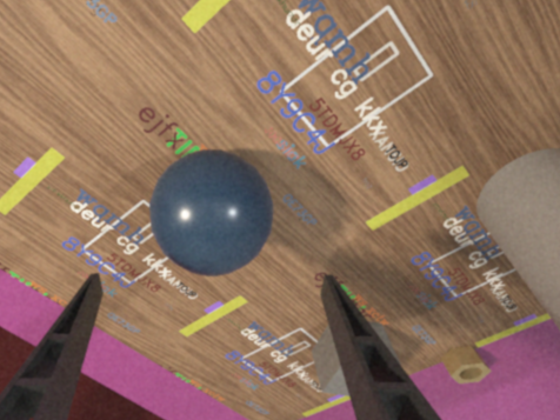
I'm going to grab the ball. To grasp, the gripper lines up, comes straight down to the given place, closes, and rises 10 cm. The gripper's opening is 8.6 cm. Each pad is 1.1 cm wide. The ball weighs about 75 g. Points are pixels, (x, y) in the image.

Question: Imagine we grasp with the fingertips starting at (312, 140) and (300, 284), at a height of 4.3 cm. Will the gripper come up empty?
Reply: Yes.
